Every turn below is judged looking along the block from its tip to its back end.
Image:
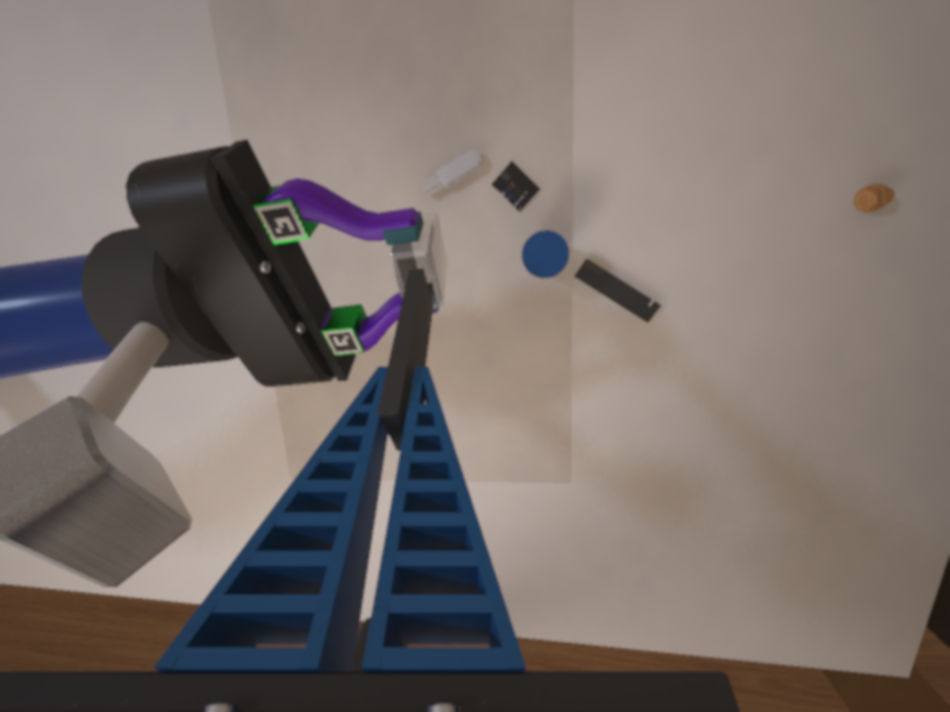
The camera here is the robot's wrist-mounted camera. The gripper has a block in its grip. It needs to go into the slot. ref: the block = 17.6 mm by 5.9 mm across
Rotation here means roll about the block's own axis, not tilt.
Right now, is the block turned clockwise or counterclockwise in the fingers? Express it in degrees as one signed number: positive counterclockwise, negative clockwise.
-9
